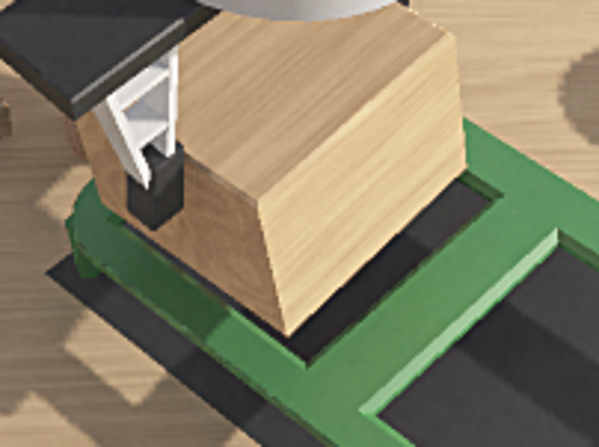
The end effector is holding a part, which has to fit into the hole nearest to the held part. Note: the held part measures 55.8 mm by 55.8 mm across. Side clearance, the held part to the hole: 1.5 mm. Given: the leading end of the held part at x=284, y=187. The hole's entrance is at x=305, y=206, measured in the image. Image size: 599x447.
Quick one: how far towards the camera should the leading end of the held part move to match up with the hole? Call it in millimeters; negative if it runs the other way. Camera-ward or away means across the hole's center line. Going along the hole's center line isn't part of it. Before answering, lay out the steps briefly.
Leading end at x=284, y=187, hole at x=305, y=206
Gap along the axis ≈ 10.9 mm
Pushed straight in, it lands at x=289, y=220
Its miss has a component of 11.4 px towards the camera
Scale that way ≈ 3.41 px/mm
Offset = 11.4 / 3.41 = 3.3 mm
Answer: -3.3

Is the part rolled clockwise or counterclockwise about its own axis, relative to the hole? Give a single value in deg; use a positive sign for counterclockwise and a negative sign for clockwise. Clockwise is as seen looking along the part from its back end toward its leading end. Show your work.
Across its leading end, its midline runs from x=195, y=267 to x=368, y=113
Matched to the hole, that would run from x=193, y=266 to x=370, y=114
So it's rolled about 1° counterclockwise
Answer: 1

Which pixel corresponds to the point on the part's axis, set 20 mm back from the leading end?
x=272, y=127

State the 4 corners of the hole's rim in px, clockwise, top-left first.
x=118, y=218, x=305, y=74, x=492, y=195, x=305, y=359

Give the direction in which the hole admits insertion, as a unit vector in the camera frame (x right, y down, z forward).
[0.04, 0.70, 0.71]

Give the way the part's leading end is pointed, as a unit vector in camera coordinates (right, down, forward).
[0.07, 0.67, 0.74]

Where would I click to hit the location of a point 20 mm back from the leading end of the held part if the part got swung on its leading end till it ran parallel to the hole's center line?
x=275, y=124

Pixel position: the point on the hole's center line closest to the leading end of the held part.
x=301, y=174
